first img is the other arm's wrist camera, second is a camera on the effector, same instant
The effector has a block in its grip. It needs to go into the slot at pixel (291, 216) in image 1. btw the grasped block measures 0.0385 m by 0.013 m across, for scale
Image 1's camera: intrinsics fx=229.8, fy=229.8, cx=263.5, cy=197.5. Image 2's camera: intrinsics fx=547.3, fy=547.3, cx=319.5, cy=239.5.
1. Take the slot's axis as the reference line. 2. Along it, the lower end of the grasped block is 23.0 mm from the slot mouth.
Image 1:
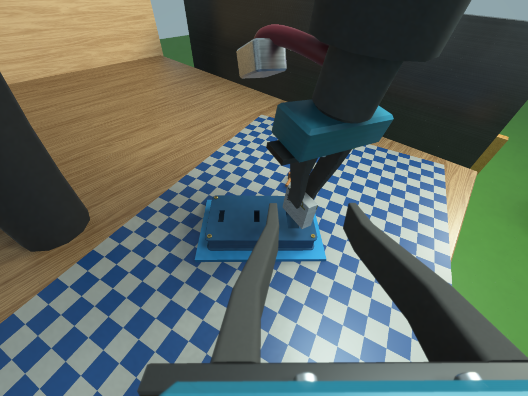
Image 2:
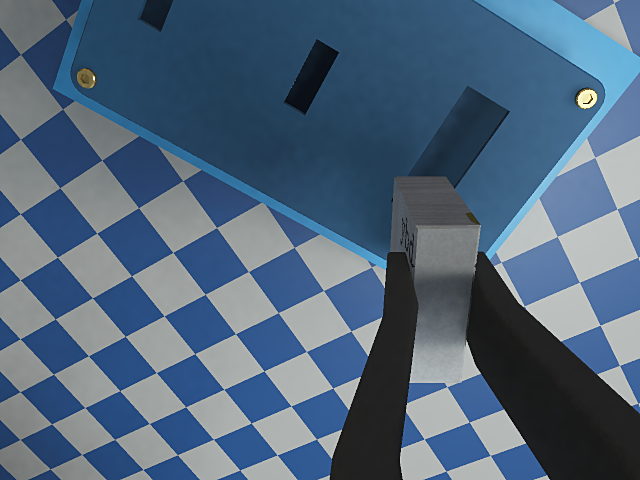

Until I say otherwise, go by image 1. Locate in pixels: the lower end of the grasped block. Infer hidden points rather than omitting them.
(296, 216)

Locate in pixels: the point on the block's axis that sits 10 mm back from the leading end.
(297, 210)

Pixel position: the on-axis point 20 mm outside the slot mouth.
(293, 205)

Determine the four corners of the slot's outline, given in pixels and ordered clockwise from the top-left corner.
(285, 205), (295, 205), (299, 228), (287, 228)

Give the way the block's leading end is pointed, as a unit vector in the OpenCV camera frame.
[-0.11, 0.74, 0.66]

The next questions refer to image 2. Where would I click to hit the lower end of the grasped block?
(414, 245)

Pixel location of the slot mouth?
(447, 158)

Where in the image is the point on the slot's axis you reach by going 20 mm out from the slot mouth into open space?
(457, 180)

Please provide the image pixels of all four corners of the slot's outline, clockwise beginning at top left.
(467, 85), (510, 111), (429, 224), (390, 201)

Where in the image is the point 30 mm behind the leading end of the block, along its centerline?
(436, 302)

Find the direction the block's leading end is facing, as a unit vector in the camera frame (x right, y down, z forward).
[0.00, -0.40, 0.92]

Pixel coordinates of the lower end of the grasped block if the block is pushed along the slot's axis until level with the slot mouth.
(409, 213)

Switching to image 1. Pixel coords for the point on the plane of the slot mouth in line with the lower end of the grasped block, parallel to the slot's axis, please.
(293, 228)

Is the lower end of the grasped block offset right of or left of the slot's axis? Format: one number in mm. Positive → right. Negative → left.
5

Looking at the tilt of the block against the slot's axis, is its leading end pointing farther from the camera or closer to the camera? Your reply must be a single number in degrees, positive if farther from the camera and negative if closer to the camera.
-4

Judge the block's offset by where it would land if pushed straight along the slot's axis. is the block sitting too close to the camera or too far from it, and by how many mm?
too close to the camera, 19 mm

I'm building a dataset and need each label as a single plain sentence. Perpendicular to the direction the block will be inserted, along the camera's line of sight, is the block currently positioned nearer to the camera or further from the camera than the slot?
It is positioned nearer to the camera.

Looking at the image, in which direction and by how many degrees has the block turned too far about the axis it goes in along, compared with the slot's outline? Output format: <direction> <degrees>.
counterclockwise 29

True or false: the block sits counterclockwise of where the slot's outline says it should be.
True.

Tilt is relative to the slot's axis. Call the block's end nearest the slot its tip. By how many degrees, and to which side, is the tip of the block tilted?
3° to the left

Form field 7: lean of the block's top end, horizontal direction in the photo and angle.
Right, 3°
